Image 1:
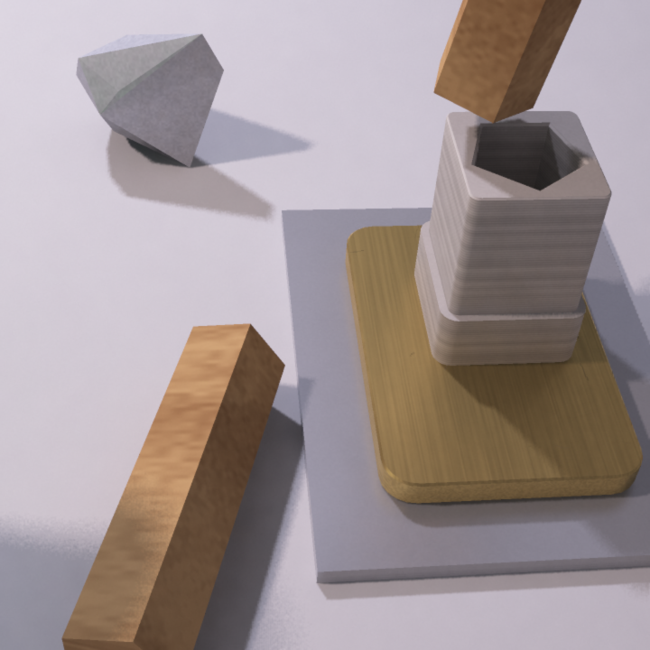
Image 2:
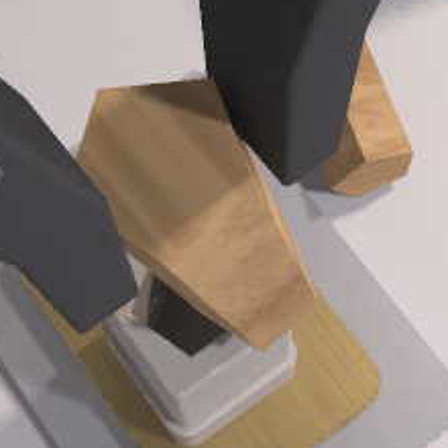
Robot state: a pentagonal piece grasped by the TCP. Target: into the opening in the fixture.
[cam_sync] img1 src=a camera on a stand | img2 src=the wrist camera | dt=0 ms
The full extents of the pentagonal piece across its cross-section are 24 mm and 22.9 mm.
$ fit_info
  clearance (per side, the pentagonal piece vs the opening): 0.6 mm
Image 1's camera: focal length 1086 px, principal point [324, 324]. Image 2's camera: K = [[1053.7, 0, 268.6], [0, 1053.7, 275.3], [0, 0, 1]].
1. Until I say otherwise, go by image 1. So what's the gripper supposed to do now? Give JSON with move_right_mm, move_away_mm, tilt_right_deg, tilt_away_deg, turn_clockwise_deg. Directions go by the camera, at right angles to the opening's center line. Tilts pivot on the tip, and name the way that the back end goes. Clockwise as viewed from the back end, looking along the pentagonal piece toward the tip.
{"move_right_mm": 12.9, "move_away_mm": -6.5, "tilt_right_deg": -11, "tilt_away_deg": -4, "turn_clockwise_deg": 2}
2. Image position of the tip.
[480, 90]
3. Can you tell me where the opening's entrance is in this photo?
[526, 152]
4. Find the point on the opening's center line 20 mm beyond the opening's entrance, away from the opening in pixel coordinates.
[543, 75]
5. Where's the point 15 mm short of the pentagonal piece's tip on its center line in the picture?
[503, 31]
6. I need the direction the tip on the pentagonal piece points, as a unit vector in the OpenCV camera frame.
[-0.25, 0.70, 0.67]
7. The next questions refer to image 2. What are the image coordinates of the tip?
[259, 290]
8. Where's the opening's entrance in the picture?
[191, 294]
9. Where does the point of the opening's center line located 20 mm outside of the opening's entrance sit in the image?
[185, 262]
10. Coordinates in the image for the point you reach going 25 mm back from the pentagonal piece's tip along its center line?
[238, 263]
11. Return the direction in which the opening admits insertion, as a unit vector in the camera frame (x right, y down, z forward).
[-0.02, 0.32, 0.95]
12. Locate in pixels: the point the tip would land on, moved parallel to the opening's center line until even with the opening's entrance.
[259, 304]
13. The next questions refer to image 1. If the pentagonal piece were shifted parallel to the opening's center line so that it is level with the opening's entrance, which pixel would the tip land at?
[473, 126]
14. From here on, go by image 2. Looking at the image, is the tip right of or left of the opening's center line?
right
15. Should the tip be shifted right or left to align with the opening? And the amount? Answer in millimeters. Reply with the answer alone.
14.0 mm left
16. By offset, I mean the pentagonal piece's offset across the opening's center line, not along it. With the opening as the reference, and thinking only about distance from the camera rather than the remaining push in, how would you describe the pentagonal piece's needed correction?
Further from the camera
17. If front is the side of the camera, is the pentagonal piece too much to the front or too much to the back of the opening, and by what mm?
Too much to the front, 3.5 mm.
